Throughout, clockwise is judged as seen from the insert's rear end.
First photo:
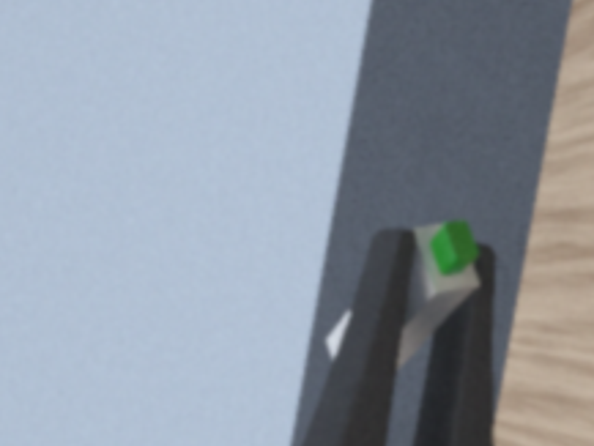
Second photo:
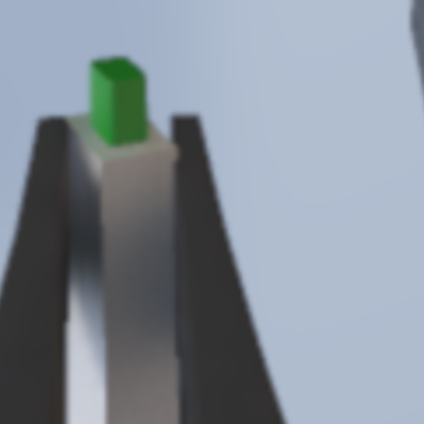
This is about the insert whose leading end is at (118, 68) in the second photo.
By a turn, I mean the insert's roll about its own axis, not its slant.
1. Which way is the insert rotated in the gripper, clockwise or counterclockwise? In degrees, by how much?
Clockwise, 21°
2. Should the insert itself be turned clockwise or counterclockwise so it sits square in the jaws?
Counterclockwise
